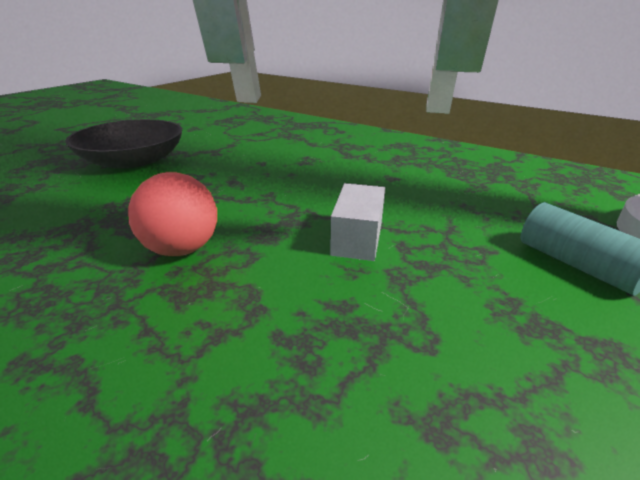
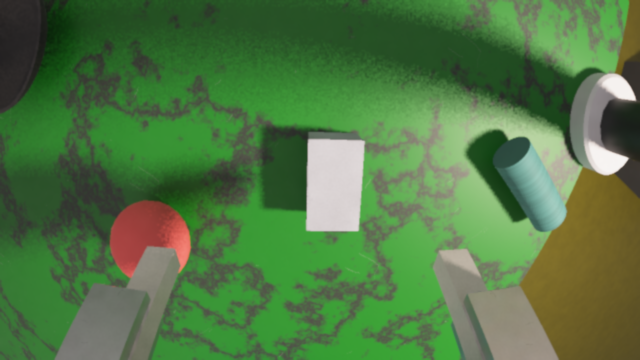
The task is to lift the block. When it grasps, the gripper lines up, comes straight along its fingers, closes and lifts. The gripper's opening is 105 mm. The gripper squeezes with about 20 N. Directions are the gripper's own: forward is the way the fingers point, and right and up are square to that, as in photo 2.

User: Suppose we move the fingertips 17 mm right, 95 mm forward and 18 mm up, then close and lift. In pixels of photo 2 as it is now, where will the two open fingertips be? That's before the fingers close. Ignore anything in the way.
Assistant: (249, 126) and (417, 129)

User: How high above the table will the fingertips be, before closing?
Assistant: 14 mm

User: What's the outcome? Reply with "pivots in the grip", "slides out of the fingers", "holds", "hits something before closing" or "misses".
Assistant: holds
